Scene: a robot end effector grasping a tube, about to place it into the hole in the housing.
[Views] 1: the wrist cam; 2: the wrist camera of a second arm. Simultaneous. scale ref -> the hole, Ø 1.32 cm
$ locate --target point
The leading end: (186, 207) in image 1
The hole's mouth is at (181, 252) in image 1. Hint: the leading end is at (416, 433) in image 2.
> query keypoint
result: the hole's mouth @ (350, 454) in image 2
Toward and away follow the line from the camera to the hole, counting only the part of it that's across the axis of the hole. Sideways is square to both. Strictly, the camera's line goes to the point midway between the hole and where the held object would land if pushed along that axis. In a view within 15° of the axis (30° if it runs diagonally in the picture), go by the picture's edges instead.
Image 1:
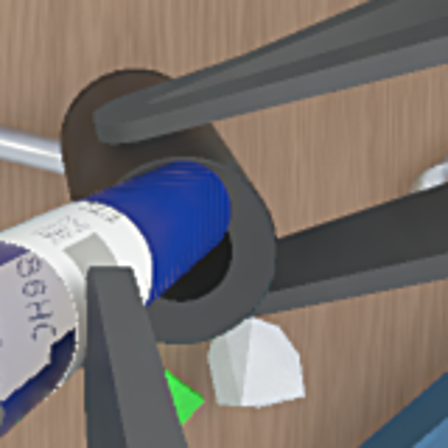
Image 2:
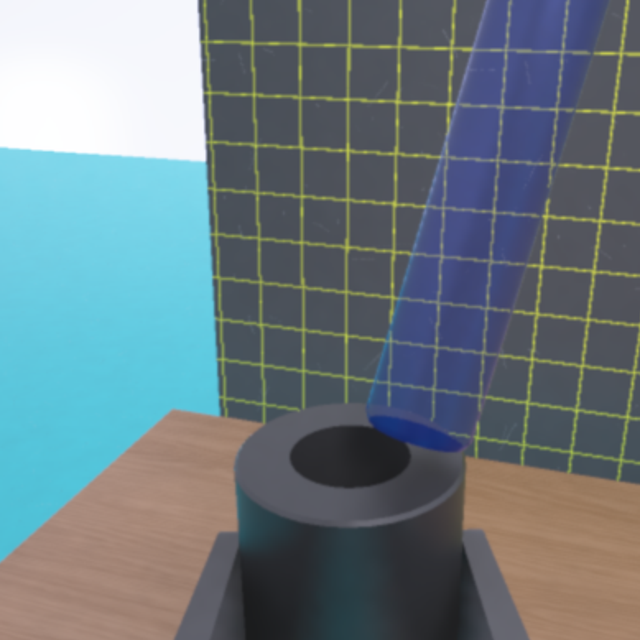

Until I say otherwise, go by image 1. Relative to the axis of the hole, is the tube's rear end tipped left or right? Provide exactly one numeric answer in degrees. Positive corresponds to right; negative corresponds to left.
-12
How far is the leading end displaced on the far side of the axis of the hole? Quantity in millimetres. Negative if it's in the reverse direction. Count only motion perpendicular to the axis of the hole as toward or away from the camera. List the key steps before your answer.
Image 1: leading end at (186, 207), hole at (181, 252)
Image 2: leading end at (416, 433), hole at (350, 454)
Let g be the gap along the axis, d the offset away from image 1's camera, and s the offset to the right in image 1
s ≈ 2.9 mm
In image 1 it looks -4.8 mm out along the axis: 0.37 g + 0.93 d - 0.02 s = -4.8
In image 2 it looks 2.1 mm out along the axis: 0.86 g - 0.06 d - 0.51 s = 2.1
Solving: g = 3.7 mm, d = -6.6 mm
Answer: -6.6
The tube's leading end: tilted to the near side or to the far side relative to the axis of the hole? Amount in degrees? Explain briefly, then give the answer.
Leading end at (186, 207)
50 mm back along its center line: (95, 263)
If it were straight, that would be at (273, 386)
The difference has a component of 167.6 px to the near side
At about 10.77 px/mm, that's 167.6 / 10.77 = 15.6 mm
Its rear end leans asin(15.6 / 50) = 18° that way, so its leading end points to the far side
Answer: 18 degrees to the far side
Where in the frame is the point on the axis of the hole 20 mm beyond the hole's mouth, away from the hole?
(208, 314)
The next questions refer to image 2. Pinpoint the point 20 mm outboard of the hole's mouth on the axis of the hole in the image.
(349, 278)
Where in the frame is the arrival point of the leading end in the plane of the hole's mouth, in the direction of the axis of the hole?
(415, 463)
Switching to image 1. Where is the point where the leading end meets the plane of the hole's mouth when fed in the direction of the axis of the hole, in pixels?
(181, 197)
